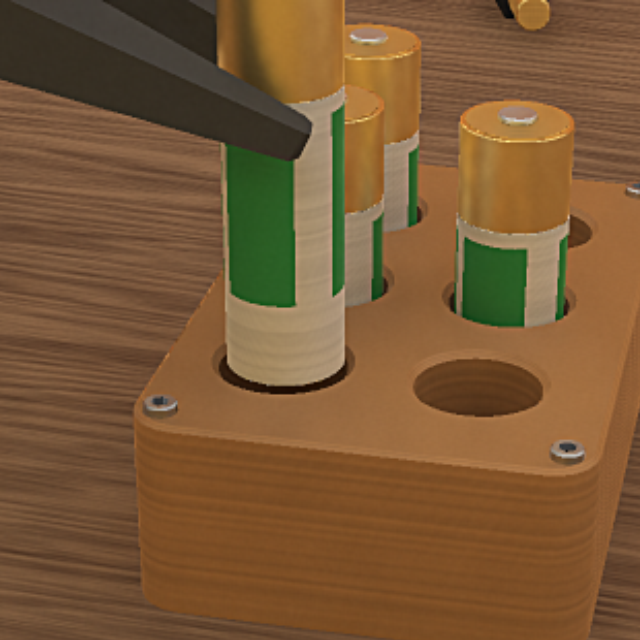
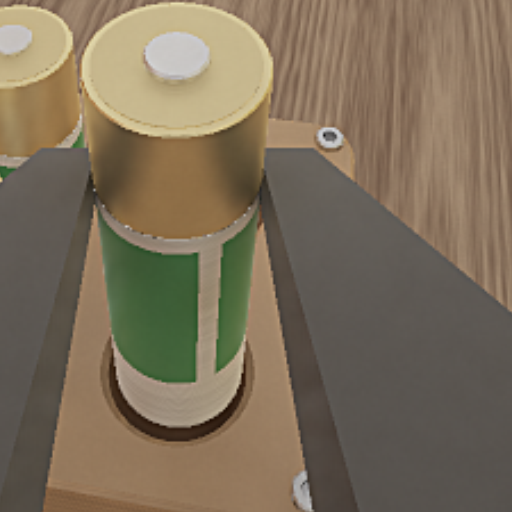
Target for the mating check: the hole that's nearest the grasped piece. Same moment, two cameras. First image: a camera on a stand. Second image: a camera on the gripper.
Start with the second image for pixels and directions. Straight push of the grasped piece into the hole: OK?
Yes. It's lined up and straight, so push it straight in.
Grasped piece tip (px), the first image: [286, 360]
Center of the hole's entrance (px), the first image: [283, 360]
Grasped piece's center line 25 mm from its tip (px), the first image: [283, 231]
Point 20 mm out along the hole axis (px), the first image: [282, 258]
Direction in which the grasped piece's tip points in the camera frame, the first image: [-0.03, 0.86, 0.51]
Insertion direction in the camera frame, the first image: [-0.04, 0.86, 0.51]
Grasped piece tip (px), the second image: [179, 364]
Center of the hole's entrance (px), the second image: [177, 367]
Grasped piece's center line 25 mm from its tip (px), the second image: [178, 284]
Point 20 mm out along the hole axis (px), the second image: [177, 304]
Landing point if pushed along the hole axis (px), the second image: [179, 364]
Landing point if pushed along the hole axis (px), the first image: [286, 361]
